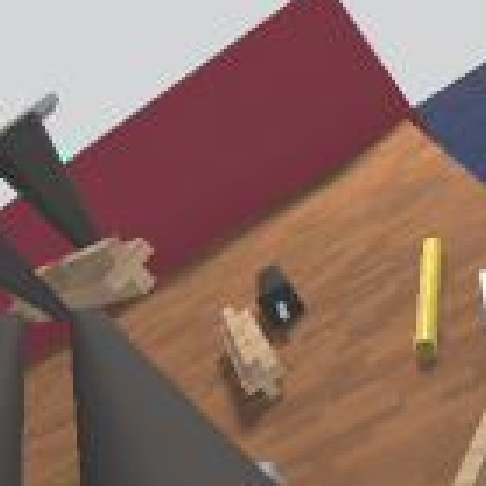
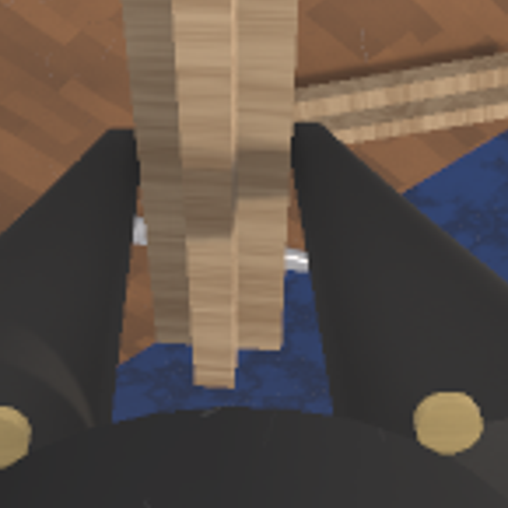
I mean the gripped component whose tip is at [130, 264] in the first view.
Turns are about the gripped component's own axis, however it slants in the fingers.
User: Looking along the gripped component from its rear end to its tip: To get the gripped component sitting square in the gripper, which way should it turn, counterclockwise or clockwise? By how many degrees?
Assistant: Counterclockwise, 6°

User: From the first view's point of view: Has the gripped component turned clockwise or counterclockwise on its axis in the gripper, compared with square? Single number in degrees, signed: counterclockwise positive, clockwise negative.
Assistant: 6

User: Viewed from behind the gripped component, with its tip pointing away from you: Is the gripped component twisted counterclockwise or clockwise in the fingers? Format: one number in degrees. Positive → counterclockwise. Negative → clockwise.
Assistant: -6

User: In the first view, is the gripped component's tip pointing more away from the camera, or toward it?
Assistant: Toward
